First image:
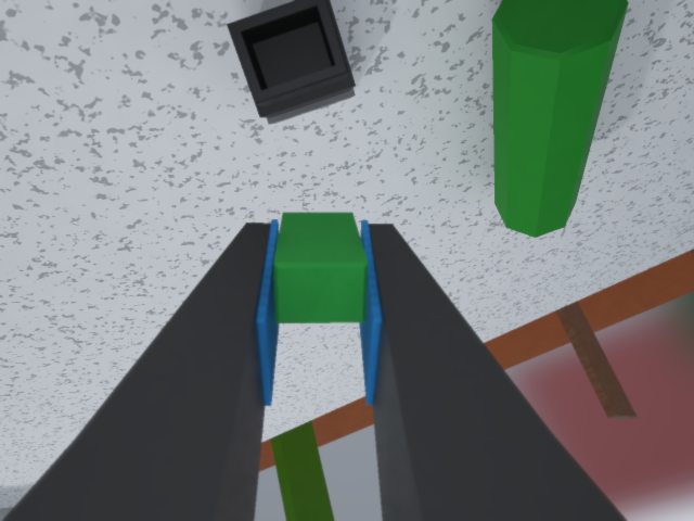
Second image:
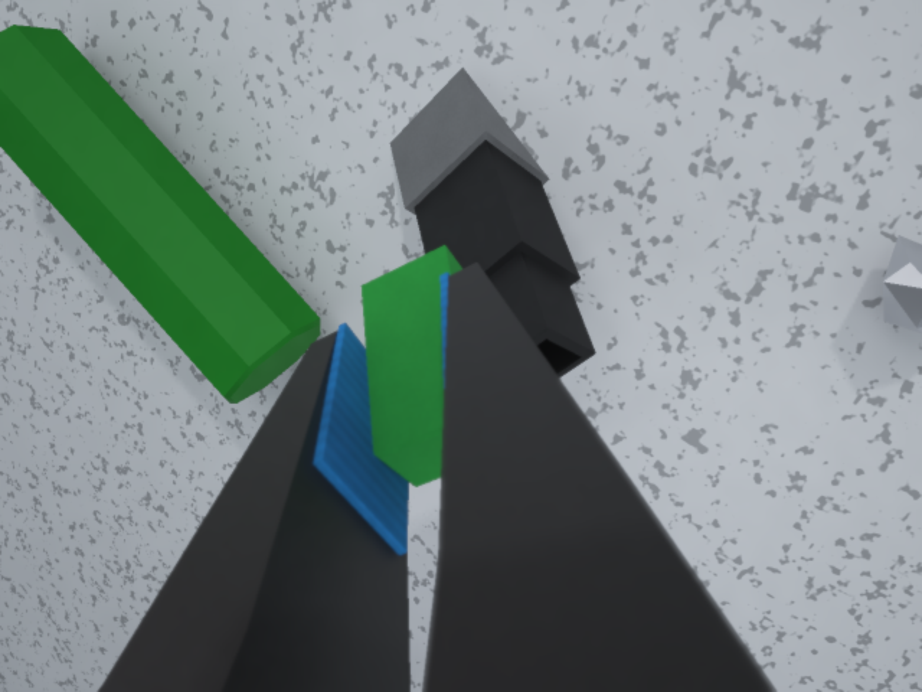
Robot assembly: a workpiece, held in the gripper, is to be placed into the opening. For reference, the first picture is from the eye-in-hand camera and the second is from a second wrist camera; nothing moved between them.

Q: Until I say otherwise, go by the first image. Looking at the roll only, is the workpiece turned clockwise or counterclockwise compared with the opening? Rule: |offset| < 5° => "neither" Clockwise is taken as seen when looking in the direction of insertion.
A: clockwise
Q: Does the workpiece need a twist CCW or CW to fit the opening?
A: It needs a 19° twist CCW.
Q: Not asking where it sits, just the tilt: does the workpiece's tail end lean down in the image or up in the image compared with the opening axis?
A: down
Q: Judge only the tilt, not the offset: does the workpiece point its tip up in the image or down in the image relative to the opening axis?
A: up
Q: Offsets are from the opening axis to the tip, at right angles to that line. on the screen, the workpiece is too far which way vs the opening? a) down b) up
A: a
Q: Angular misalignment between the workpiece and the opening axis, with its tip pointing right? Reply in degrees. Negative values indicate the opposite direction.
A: -1
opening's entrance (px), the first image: [288, 48]
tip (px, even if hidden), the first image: [317, 235]
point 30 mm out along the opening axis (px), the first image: [275, 21]
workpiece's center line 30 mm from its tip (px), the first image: [320, 293]
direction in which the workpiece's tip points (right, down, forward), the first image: [-0.07, -0.35, 0.94]
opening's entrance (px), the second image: [534, 369]
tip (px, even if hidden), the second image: [418, 283]
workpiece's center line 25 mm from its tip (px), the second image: [439, 418]
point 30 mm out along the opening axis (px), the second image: [581, 516]
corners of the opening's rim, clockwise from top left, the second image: [486, 381], [546, 338], [582, 357], [523, 397]
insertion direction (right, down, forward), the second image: [-0.20, -0.79, 0.58]
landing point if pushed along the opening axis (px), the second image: [418, 280]
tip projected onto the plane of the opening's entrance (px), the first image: [317, 234]
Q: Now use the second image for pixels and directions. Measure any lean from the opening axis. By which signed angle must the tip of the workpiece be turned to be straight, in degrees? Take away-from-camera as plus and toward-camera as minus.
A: -4°
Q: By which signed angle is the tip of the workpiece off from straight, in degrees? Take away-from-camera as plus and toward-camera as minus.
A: +4°
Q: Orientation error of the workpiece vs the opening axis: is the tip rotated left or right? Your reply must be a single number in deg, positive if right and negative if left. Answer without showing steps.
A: 2
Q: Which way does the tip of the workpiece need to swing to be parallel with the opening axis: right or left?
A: left
